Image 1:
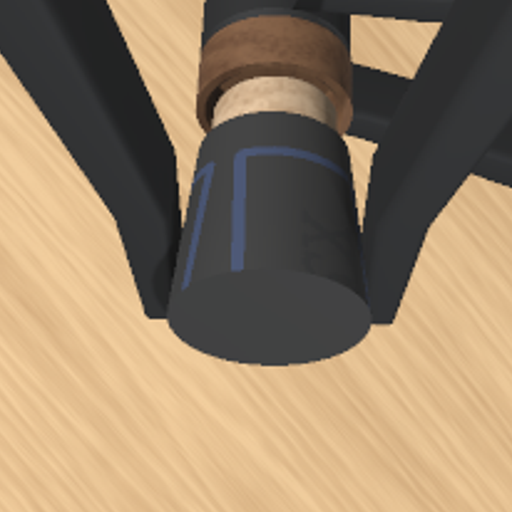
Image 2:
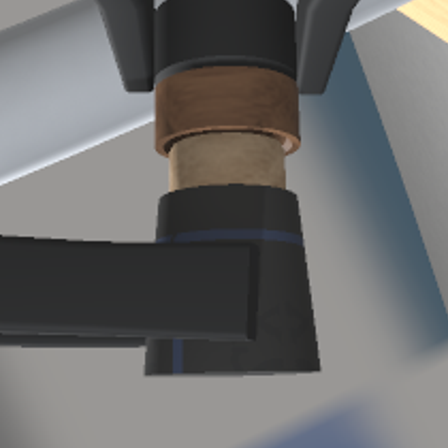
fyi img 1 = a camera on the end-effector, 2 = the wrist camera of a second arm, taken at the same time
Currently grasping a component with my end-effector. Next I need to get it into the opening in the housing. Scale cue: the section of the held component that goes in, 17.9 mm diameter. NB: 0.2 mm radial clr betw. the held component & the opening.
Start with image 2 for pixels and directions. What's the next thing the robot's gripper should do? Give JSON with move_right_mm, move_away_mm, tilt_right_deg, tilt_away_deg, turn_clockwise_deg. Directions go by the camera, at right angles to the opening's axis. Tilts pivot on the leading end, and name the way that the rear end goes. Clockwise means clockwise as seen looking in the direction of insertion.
{"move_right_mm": 0.1, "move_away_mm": 0.2, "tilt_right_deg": 0, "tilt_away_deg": 0, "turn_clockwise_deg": 0}
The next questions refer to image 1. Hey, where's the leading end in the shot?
(275, 113)
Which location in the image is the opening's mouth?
(274, 113)
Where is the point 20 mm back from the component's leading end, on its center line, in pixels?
(272, 225)
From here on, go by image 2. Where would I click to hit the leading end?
(226, 147)
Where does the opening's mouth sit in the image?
(227, 147)
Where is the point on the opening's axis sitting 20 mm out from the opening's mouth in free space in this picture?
(230, 274)
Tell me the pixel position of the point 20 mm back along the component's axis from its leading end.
(230, 275)
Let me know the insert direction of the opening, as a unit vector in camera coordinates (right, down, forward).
[-0.02, -0.98, 0.18]
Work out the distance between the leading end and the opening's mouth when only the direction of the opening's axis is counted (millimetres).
0 mm
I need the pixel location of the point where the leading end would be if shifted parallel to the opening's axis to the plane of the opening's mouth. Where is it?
(226, 146)
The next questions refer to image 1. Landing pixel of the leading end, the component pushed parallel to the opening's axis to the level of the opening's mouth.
(275, 113)
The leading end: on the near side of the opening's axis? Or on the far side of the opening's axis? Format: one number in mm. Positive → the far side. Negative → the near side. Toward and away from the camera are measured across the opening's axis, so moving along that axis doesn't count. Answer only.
0
